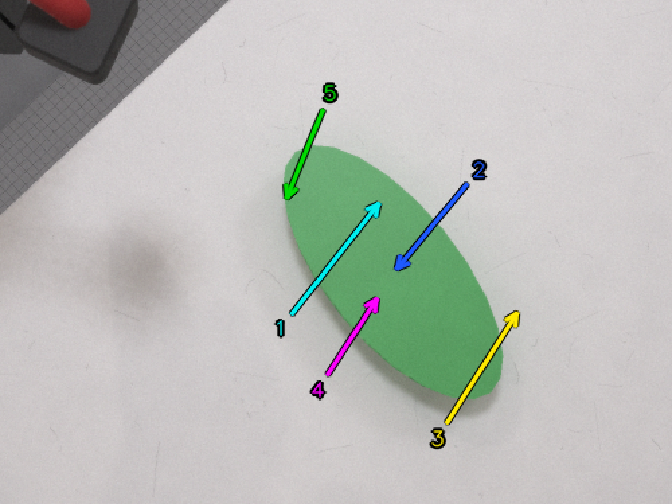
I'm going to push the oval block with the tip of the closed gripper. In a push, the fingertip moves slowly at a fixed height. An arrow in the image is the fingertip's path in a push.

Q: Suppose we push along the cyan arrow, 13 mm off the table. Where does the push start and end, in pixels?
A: From [292, 313] to [378, 204]

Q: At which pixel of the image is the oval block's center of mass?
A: [390, 273]

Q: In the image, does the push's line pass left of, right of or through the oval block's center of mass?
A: Left of it

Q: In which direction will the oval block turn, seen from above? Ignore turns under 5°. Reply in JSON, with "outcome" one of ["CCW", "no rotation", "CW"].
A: {"outcome": "CW"}
